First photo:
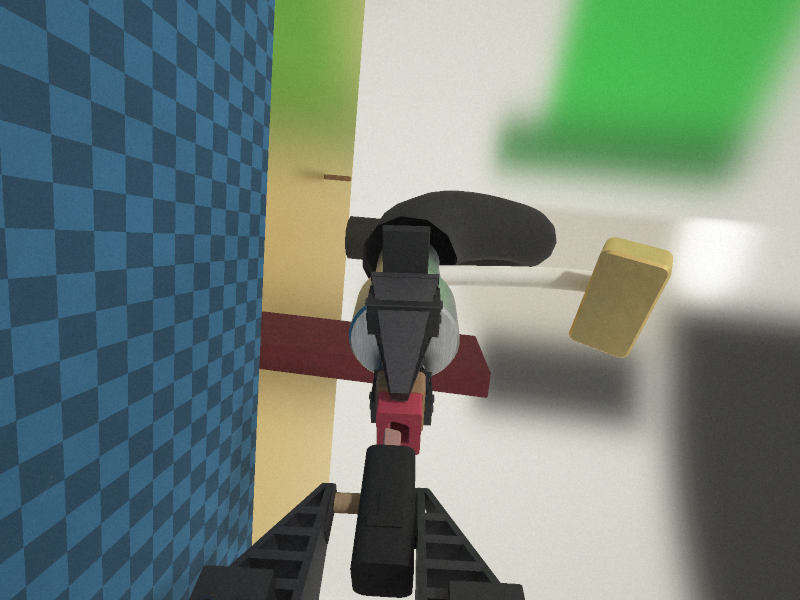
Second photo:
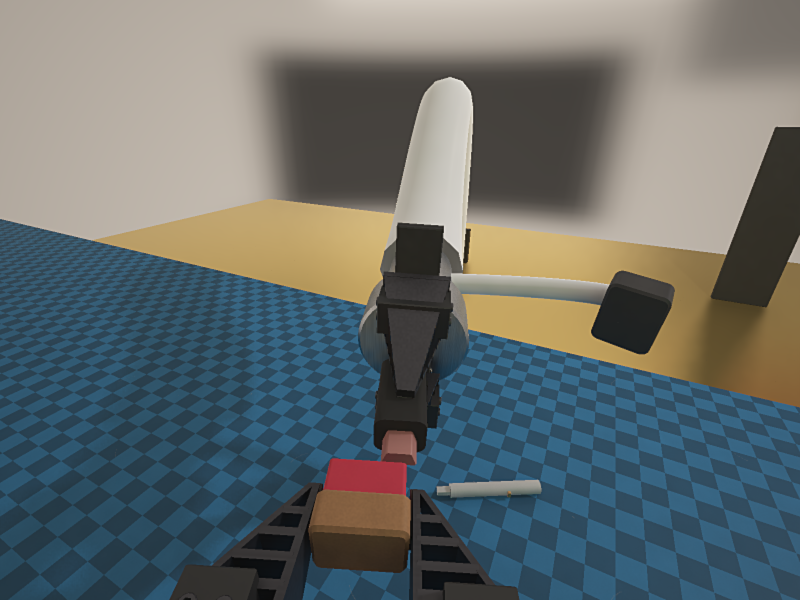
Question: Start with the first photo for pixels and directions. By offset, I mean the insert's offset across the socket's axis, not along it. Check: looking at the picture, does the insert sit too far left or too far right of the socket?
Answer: Too far left
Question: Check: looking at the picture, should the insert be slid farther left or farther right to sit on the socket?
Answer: Farther right
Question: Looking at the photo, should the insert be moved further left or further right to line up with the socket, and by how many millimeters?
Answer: Further right, 2.2 mm
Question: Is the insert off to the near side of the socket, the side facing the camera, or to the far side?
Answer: near
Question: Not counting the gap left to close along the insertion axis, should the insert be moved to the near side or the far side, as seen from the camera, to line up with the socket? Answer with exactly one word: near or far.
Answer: far
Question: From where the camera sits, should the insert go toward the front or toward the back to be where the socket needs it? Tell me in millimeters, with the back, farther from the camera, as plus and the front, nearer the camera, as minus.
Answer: +9.9 mm
